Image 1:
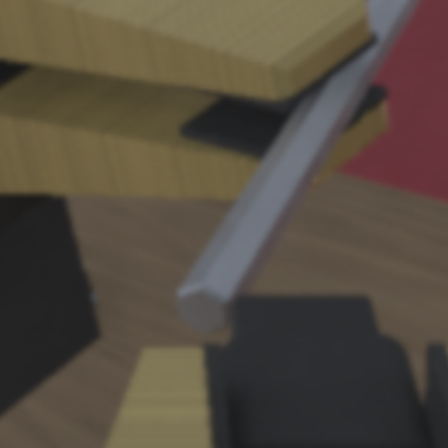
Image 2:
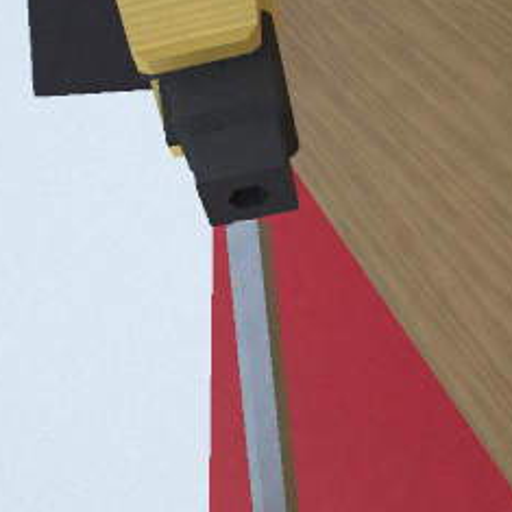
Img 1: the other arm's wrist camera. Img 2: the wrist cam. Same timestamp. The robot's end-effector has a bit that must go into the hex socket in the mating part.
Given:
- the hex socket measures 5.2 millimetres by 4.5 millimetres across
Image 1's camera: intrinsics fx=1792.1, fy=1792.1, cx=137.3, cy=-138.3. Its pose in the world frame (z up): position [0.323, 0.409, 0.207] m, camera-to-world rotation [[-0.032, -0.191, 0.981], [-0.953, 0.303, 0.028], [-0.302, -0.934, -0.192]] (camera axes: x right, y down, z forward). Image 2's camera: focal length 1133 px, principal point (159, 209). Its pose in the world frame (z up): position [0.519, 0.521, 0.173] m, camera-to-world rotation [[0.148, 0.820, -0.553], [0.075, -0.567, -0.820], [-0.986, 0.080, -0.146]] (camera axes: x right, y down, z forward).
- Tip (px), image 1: (201, 311)
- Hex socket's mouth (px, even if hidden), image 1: (300, 361)
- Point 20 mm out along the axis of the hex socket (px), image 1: (279, 241)
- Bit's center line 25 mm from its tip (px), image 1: (293, 163)
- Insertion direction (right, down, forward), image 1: [0.00, 0.24, -0.97]
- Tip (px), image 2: (247, 222)
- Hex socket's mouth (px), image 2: (248, 197)
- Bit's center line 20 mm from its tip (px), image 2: (265, 407)
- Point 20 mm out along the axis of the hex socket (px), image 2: (275, 352)
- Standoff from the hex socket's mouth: 7.4 mm
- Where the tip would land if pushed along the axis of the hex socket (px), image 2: (237, 166)
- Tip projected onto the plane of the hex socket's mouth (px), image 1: (205, 360)
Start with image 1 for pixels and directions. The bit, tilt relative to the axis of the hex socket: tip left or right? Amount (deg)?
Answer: 22 deg left
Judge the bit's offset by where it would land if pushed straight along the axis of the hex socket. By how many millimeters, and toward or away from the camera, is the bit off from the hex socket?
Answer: 1.0 mm toward the camera.
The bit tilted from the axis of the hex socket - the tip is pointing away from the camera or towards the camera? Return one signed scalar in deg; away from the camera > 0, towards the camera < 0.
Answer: 3
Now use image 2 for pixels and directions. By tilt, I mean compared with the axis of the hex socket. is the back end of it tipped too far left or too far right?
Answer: left
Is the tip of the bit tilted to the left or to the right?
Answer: The tip is tilted to the right.
